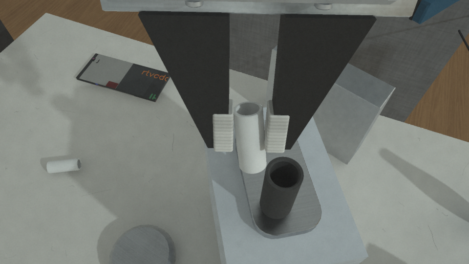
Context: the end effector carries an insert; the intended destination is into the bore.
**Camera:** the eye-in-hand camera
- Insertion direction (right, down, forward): [-0.01, 0.56, 0.83]
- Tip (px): (252, 164)
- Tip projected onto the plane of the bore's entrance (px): (252, 171)
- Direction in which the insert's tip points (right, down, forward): [0.10, 0.81, 0.57]
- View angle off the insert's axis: 49 degrees
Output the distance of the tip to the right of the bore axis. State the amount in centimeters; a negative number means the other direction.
-1.40
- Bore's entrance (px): (284, 173)
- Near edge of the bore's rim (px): (282, 186)
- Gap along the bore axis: 0.62 cm
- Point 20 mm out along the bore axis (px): (291, 149)
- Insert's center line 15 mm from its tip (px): (250, 135)
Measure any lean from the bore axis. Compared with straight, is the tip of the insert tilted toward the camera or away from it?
The tip is tilted 19° toward the camera.
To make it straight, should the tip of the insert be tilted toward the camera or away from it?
The tip should be tilted 19° away from the camera.
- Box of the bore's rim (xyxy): [270, 160, 299, 186]
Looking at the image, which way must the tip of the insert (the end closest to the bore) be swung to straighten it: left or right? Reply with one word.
left
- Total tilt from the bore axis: 22 degrees
